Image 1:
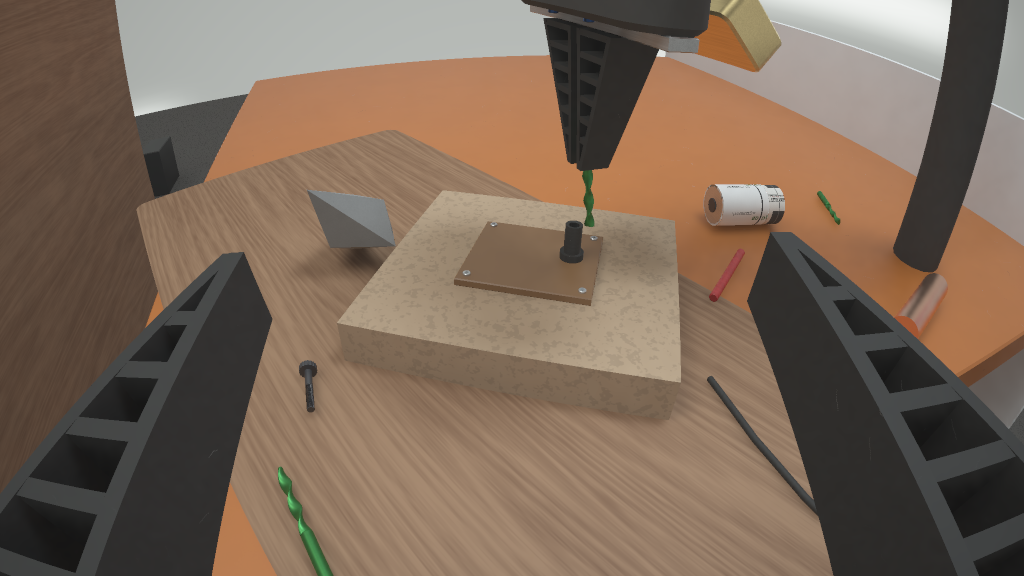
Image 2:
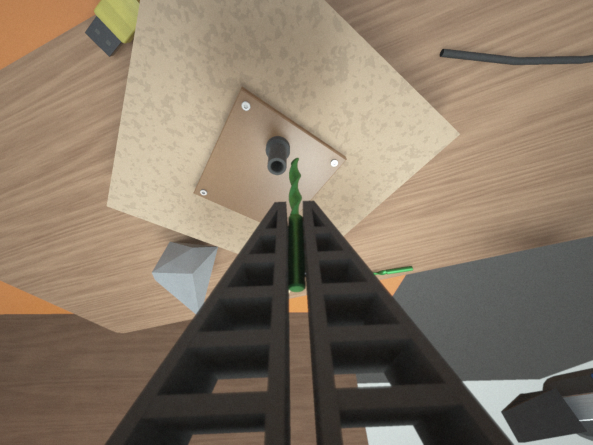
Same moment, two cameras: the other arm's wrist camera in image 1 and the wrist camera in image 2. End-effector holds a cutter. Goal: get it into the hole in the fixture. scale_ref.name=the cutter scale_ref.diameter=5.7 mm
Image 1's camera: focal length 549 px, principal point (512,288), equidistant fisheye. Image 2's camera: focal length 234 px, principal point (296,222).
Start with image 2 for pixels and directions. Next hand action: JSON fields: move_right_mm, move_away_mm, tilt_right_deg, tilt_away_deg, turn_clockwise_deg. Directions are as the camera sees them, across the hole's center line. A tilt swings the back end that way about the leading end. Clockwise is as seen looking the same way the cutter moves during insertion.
{"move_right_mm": -8.8, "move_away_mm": 4.8, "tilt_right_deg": 1, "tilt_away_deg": -8, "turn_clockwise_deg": 0}

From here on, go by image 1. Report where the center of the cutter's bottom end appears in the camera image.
(589,225)

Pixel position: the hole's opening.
(574,224)

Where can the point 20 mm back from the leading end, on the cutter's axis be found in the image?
(588,192)

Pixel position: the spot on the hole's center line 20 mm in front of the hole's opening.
(577,191)

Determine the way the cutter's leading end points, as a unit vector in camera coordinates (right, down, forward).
[0.10, 0.80, 0.59]

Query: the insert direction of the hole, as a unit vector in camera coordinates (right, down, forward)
[-0.03, 0.82, 0.57]

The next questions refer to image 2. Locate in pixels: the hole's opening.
(276,166)

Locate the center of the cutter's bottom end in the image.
(294,161)

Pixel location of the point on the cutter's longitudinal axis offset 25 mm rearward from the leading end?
(295,198)

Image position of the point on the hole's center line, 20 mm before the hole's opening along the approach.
(275,190)

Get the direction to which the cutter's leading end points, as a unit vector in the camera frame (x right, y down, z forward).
[-0.01, -0.77, 0.63]

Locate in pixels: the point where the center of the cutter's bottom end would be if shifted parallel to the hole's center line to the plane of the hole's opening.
(294,158)

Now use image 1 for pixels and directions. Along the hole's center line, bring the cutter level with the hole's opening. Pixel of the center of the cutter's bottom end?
(588,230)

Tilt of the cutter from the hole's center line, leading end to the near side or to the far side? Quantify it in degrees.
2.9 degrees to the far side

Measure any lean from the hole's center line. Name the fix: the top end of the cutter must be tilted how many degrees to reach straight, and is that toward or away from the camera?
2.9 degrees away from the camera

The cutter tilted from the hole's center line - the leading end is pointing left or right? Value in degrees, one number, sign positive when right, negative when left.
7.0
